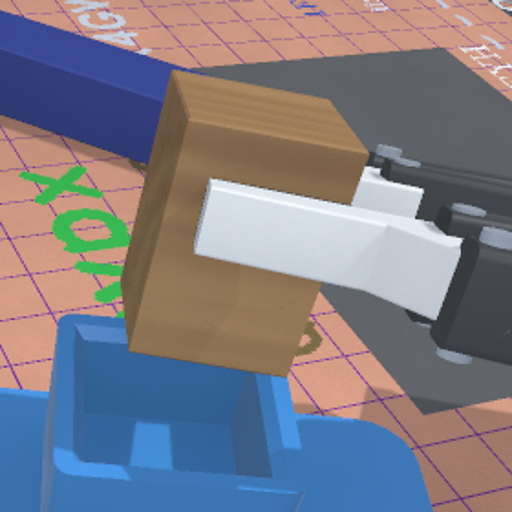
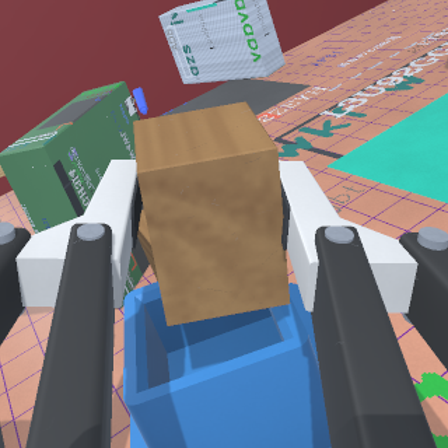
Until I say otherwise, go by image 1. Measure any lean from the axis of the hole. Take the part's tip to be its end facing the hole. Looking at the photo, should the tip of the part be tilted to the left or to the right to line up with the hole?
To the right.

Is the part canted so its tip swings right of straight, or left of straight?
Left

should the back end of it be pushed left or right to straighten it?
left

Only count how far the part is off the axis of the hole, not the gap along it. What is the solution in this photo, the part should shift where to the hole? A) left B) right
A

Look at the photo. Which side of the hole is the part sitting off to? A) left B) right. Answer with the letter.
B

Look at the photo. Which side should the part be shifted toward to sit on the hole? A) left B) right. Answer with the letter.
A

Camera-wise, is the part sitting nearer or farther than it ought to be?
farther

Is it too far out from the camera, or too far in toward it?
Too far out from the camera, 7.3 mm.

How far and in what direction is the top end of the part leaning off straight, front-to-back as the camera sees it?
12.1° away from the camera

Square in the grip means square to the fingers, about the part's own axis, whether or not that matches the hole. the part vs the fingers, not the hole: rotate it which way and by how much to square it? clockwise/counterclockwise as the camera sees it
clockwise, 6.9°

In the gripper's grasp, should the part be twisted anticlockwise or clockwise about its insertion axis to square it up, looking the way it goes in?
Clockwise

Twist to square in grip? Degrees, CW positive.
+6.9°
